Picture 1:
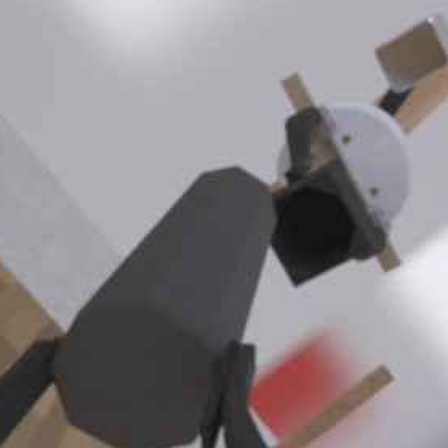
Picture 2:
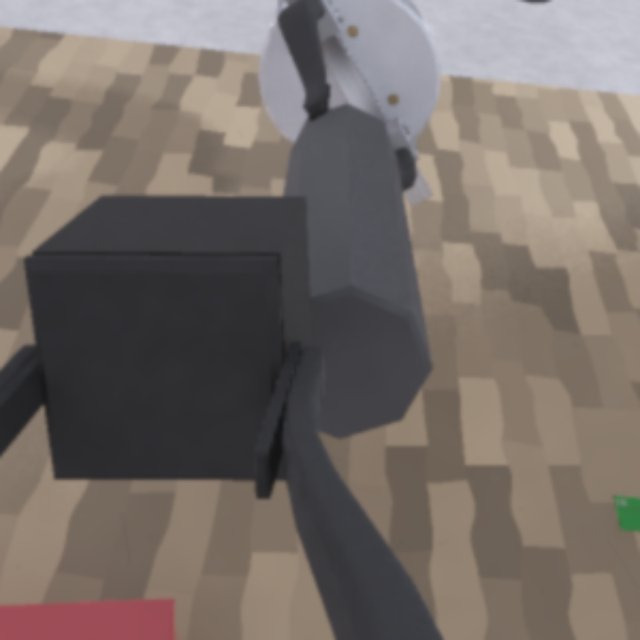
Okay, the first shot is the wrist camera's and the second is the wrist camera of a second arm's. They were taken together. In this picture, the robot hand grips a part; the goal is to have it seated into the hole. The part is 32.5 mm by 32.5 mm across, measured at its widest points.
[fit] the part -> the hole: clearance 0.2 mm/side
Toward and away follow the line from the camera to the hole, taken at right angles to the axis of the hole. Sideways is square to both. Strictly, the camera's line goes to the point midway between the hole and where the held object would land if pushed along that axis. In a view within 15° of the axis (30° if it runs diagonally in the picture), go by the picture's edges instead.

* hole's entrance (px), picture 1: (311, 230)
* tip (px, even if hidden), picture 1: (230, 210)
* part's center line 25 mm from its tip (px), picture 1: (221, 227)
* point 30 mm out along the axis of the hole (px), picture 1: (299, 250)
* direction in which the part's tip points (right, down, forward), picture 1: [-0.01, -0.32, 0.95]
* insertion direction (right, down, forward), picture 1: [0.11, -0.29, 0.95]
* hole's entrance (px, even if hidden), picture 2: (210, 291)
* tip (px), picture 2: (345, 368)
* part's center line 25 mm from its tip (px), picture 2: (344, 310)
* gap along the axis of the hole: 11.5 mm
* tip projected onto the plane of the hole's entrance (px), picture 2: (339, 394)
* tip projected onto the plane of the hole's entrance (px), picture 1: (238, 204)

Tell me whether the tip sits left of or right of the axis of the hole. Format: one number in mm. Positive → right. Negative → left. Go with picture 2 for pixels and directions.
28.4

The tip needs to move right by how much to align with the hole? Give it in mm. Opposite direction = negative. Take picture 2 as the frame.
-28.4

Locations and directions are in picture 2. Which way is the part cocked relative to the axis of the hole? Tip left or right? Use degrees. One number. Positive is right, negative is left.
6

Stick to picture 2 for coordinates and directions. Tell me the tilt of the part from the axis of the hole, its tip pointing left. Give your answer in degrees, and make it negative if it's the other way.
-6

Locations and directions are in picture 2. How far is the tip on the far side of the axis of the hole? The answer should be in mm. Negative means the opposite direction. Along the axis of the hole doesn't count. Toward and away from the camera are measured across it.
10.9

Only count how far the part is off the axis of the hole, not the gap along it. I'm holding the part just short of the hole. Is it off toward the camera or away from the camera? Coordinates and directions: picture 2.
It's off away from the camera.

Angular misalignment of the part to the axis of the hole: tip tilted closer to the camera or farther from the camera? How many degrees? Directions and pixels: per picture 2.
3° farther

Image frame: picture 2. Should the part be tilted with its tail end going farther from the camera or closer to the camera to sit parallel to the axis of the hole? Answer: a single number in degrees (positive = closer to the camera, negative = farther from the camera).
-3
